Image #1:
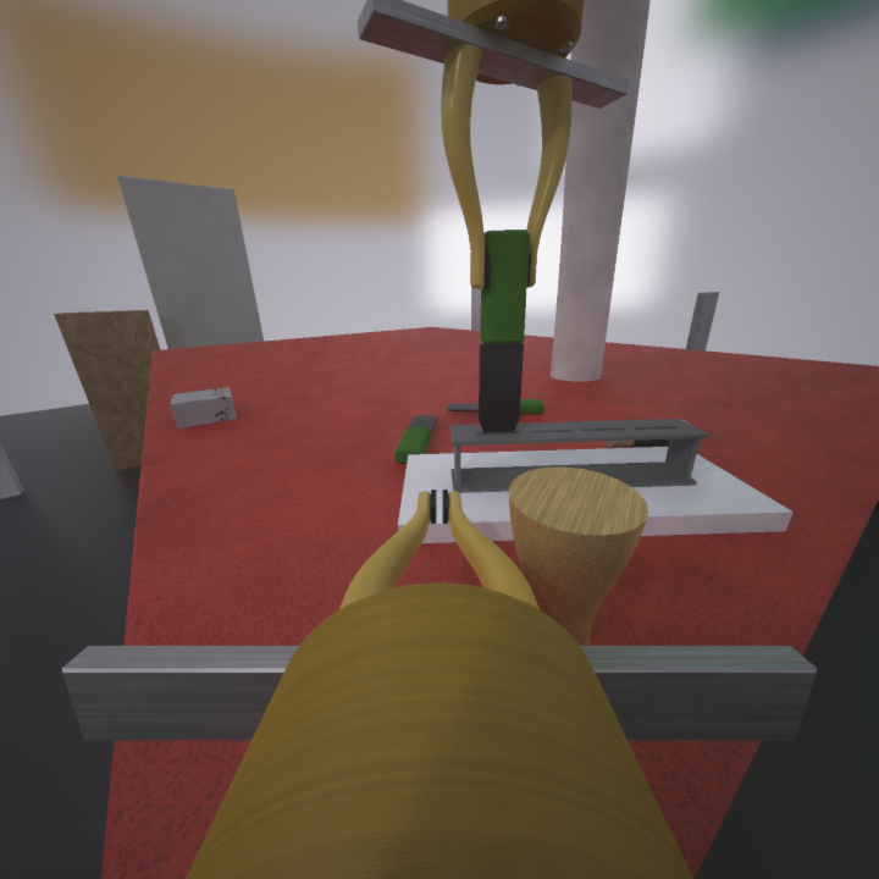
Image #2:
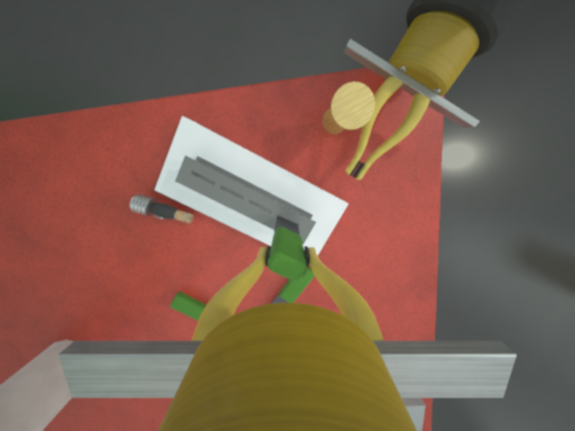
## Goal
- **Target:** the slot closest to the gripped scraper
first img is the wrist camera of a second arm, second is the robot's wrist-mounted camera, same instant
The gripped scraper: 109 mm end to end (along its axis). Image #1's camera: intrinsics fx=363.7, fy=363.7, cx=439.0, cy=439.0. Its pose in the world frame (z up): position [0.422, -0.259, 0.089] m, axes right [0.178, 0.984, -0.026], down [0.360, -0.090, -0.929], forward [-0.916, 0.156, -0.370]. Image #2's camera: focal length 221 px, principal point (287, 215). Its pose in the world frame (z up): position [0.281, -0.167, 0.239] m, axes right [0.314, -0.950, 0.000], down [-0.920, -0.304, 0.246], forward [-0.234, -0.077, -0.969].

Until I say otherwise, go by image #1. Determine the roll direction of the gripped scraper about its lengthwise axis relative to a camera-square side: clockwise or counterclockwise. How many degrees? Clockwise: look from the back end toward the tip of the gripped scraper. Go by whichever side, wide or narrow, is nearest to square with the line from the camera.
10 degrees counterclockwise
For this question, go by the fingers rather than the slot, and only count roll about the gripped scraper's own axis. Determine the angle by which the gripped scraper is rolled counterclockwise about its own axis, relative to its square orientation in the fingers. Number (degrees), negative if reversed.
-27
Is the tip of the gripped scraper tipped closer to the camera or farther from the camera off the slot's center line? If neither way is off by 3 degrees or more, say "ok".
ok
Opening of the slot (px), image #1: (498, 432)
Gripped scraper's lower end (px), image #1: (498, 431)
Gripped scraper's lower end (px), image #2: (287, 220)
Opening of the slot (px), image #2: (287, 220)
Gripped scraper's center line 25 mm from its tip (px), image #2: (287, 227)
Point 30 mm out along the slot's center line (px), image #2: (287, 228)
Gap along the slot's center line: 0.0008 m
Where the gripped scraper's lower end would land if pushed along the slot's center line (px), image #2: (287, 219)
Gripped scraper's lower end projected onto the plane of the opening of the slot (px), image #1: (498, 433)
